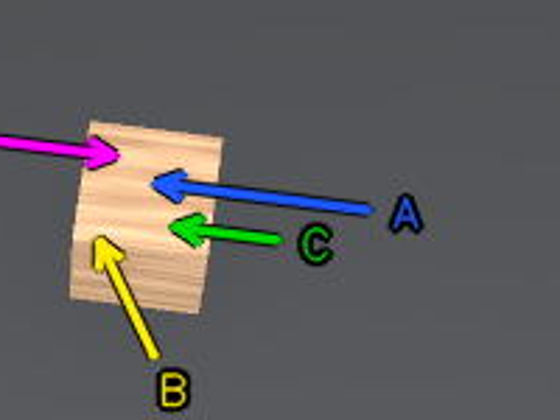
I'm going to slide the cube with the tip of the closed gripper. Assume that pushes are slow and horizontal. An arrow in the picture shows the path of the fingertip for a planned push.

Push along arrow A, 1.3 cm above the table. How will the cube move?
It slides, and turns counterclockwise by about 40° (seen from above).
